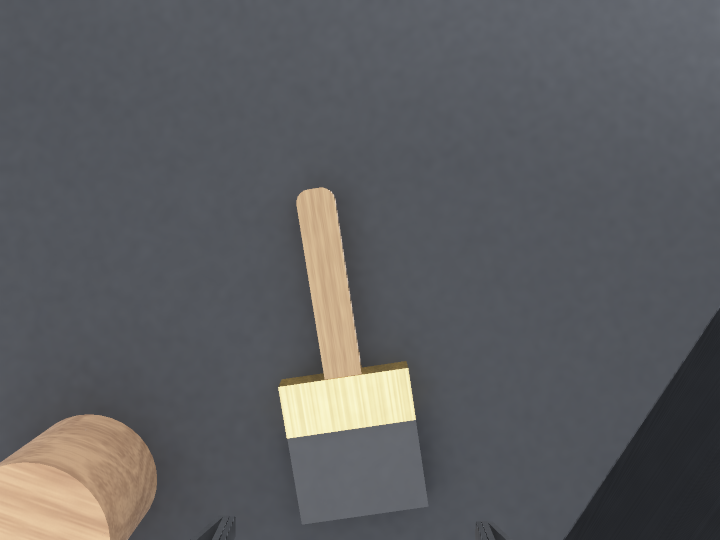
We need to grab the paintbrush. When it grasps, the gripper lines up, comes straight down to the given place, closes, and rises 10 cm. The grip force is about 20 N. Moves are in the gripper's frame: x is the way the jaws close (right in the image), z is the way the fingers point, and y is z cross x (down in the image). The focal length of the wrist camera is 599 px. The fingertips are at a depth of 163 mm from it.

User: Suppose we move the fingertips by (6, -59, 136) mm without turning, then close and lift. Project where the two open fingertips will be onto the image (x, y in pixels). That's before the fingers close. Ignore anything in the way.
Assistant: (305, 264) and (438, 267)

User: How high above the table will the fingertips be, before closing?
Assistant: 3 mm

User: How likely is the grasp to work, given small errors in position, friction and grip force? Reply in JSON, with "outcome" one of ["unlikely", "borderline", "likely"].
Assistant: {"outcome": "borderline"}

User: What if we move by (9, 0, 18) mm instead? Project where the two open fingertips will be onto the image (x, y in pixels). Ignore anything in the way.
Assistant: (278, 495) and (494, 499)
